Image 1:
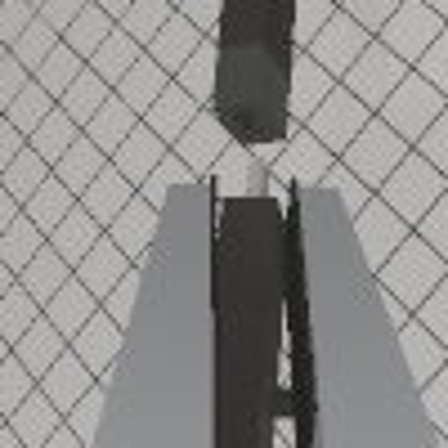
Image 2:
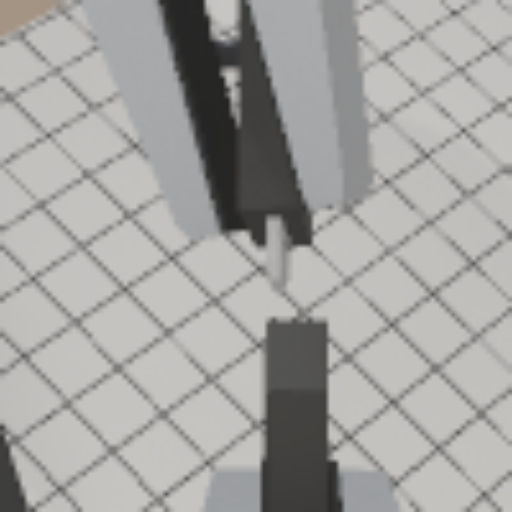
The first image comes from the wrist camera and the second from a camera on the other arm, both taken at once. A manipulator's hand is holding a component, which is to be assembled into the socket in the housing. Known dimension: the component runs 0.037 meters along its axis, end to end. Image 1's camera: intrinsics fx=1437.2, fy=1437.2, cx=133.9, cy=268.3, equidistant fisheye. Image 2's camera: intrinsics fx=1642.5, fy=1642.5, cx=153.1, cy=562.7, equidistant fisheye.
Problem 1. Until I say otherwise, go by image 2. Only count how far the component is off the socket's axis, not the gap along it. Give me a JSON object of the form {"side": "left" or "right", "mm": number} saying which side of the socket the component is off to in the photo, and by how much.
{"side": "left", "mm": 1.8}
